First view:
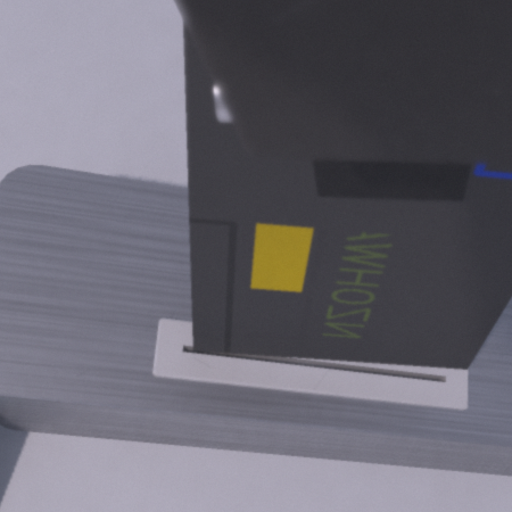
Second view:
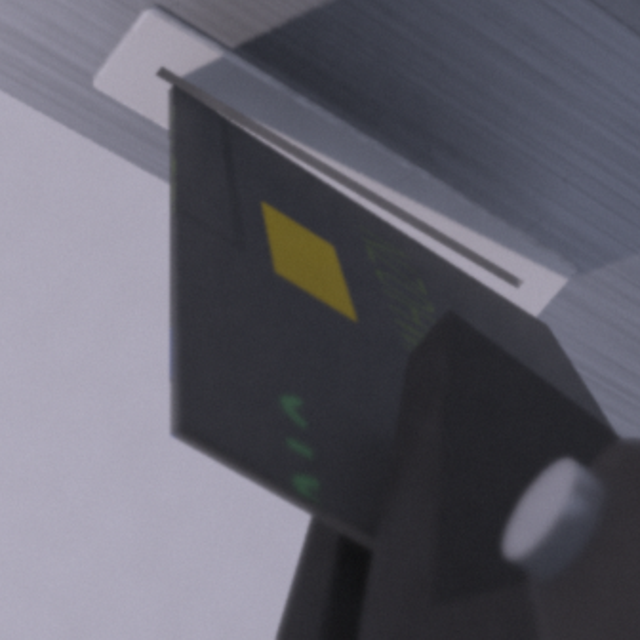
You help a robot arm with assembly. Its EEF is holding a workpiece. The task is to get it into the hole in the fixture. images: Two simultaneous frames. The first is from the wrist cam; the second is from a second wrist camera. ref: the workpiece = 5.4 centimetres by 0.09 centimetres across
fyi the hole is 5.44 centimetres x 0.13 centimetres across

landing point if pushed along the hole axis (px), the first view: (325, 365)
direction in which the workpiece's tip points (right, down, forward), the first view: [-0.13, 0.48, 0.87]
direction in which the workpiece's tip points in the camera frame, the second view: [-0.18, -0.21, 0.96]
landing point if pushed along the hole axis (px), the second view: (360, 189)
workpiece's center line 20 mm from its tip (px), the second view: (390, 271)
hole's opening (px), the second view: (350, 184)
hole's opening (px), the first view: (319, 364)
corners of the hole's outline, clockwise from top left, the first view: (188, 345), (441, 375), (441, 381), (187, 352)
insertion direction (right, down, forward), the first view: [-0.26, 0.31, 0.92]
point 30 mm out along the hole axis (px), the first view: (360, 323)
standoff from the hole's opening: 5 mm
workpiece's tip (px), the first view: (332, 358)
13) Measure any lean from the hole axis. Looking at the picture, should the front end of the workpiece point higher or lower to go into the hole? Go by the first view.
higher
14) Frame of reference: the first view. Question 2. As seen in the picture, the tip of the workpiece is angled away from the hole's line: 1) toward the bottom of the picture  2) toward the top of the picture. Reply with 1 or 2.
1
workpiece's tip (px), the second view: (366, 211)
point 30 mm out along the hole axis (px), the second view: (386, 331)
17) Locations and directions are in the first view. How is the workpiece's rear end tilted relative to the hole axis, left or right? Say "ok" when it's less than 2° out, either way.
left
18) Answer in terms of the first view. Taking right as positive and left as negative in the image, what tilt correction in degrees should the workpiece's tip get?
-7°
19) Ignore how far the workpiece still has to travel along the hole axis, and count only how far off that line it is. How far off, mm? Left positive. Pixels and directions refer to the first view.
-1 mm
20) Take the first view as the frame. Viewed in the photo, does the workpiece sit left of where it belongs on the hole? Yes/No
No
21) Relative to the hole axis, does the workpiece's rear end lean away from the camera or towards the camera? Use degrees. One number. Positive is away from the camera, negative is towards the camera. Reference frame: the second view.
-13
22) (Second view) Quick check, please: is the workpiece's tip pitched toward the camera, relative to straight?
No
